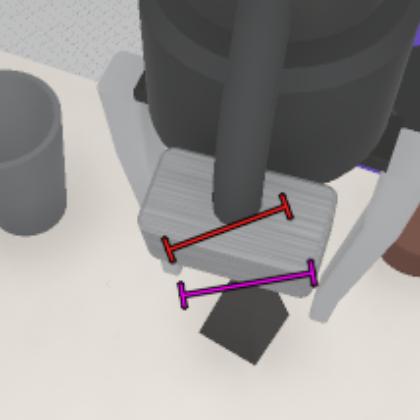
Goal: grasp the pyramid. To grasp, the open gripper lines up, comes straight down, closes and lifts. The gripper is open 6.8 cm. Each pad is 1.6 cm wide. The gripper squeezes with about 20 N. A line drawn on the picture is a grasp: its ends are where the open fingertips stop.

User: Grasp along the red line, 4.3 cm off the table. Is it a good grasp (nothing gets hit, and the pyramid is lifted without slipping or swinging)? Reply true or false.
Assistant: false
